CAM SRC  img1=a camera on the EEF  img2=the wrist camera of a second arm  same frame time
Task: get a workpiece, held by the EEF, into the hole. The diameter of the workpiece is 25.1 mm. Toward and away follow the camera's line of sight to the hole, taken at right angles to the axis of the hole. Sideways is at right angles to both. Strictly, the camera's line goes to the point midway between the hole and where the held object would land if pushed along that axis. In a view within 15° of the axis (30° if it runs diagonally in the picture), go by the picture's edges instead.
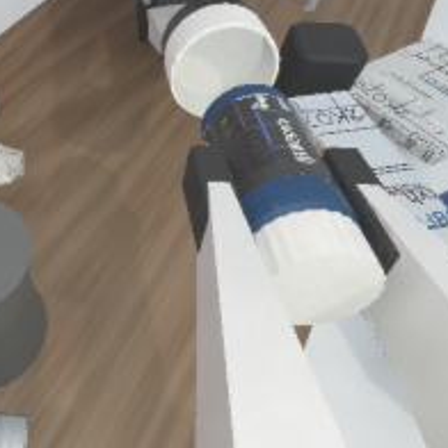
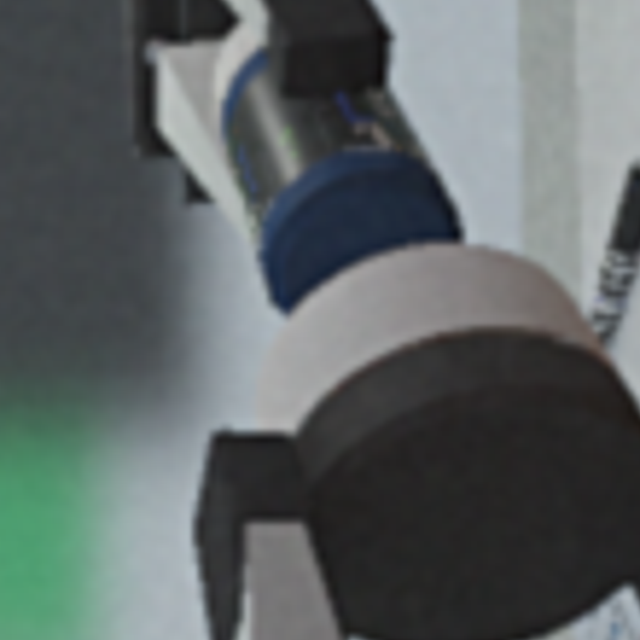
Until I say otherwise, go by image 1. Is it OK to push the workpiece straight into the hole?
Yes. It's lined up and straight, so slide it straight in.
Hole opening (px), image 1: (223, 74)
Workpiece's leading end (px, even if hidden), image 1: (242, 117)
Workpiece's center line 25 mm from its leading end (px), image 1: (266, 170)
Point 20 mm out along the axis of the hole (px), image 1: (237, 106)
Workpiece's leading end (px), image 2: (366, 266)
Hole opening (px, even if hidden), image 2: (415, 383)
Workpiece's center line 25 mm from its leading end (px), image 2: (330, 179)
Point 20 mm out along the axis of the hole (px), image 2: (377, 291)
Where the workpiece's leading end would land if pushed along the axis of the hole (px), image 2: (415, 383)
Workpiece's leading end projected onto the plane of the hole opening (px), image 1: (223, 74)
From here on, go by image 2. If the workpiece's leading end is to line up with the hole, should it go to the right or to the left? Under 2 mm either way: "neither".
neither
